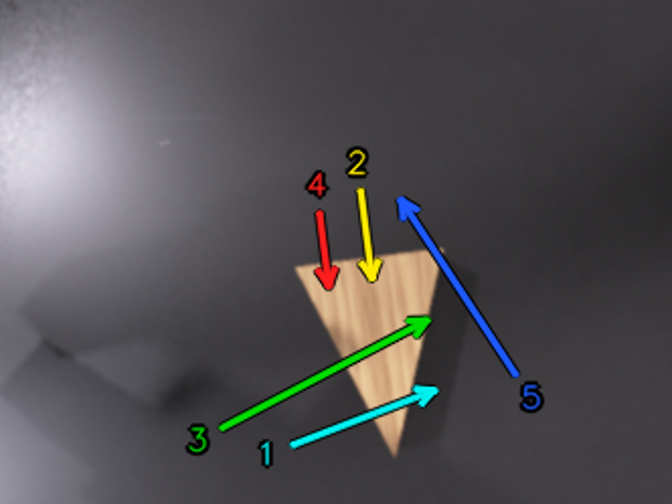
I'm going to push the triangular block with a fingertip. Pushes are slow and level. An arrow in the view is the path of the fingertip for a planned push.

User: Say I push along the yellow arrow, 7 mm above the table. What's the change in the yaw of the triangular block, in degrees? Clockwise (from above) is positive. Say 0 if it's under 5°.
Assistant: 0

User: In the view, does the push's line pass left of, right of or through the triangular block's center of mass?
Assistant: Through it

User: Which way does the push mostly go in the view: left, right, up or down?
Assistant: down

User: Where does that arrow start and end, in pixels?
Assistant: From (360, 190) to (372, 278)
